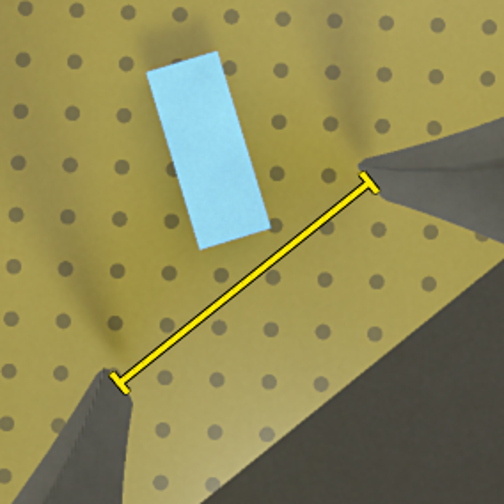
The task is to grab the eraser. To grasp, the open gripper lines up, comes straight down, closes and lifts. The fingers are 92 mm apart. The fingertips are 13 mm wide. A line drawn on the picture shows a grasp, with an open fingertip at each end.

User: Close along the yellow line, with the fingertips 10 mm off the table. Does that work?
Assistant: No
